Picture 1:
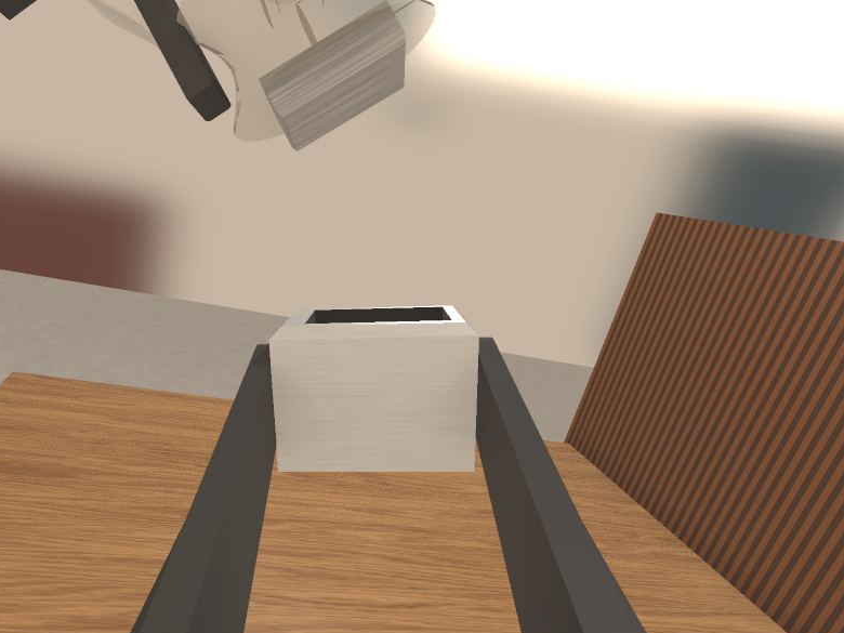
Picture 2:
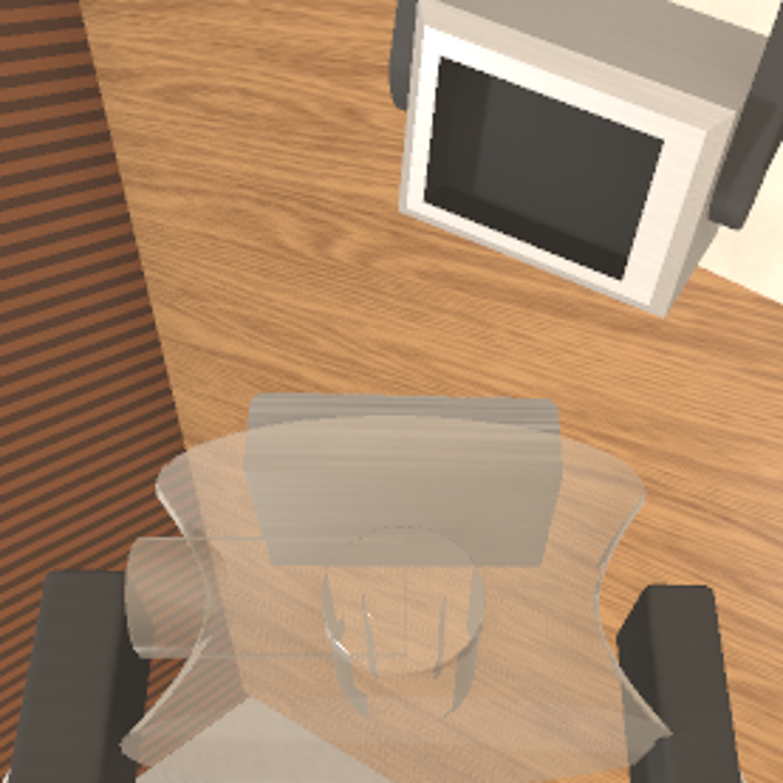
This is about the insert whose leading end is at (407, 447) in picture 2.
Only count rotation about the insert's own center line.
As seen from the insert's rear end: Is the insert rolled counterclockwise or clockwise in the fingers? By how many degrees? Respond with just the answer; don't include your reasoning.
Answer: counterclockwise, 3 degrees
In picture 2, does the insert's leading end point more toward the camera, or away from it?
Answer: away
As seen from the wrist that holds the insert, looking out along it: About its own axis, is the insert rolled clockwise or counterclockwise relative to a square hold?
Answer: counterclockwise
